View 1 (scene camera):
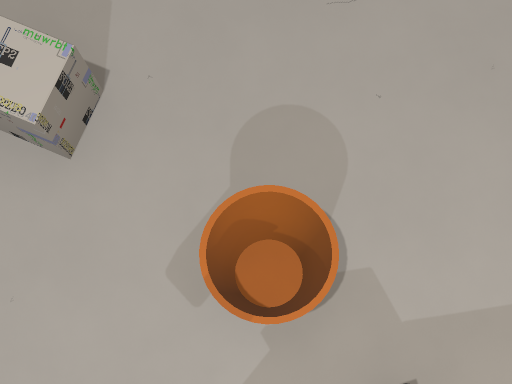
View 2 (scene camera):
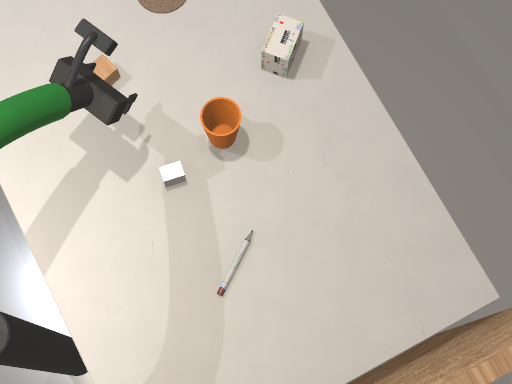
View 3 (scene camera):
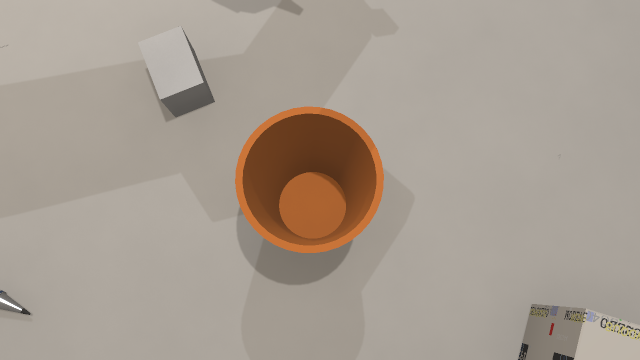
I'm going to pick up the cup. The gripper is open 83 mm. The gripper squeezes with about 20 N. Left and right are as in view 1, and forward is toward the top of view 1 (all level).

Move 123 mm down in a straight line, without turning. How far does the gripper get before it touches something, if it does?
All the way
